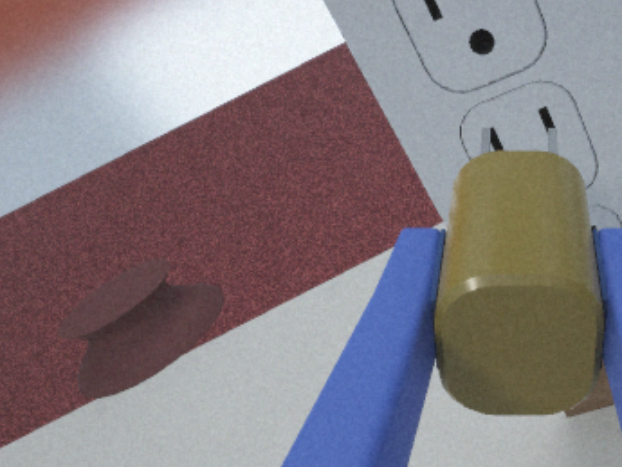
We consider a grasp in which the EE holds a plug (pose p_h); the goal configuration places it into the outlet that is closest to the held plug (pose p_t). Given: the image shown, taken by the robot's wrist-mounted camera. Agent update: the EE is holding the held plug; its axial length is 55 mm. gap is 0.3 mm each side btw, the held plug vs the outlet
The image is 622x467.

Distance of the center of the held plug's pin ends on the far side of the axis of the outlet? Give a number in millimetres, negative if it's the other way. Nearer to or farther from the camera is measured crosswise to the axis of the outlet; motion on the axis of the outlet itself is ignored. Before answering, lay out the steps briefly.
Tip at (519, 165), outlet at (529, 151)
Gap along the axis ≈ 20.9 mm
Pushed straight in, it lands at (520, 123)
Its miss has a component of 27.6 px to the near side
Scale that way ≈ 4.15 px/mm
Offset = 27.6 / 4.15 = 6.7 mm
Final answer: -6.7

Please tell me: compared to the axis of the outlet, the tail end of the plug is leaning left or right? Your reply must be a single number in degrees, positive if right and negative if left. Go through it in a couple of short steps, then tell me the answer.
Tip at (519, 165)
50 mm back along its center line: (519, 331)
If it were straight, that would be at (515, 318)
The difference has a component of 3.9 px right
At about 6.91 px/mm, that's 3.9 / 6.91 = 0.6 mm
Its tail end leans asin(0.6 / 50) = 1° that way, so its tip points left
Final answer: 1

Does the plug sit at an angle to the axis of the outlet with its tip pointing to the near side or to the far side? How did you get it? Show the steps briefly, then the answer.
Tip at (519, 165)
50 mm back along its center line: (519, 331)
If it were straight, that would be at (515, 318)
The difference has a component of 13.6 px to the far side
At about 5.44 px/mm, that's 13.6 / 5.44 = 2.5 mm
Its tail end leans asin(2.5 / 50) = 3° that way, so its tip points to the near side
Final answer: near side

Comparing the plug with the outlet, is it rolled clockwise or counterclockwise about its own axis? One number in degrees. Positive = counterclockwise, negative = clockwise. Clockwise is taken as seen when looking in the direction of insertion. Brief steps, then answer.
Across its tip, its midline runs from (483, 165) to (554, 165)
Matched to the outlet, that would run from (486, 177) to (552, 152)
So it's rolled about 23° clockwise
Final answer: -23
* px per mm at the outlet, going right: 4.4
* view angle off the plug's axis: 29 degrees
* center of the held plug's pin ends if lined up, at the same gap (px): (530, 194)
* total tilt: 3 degrees
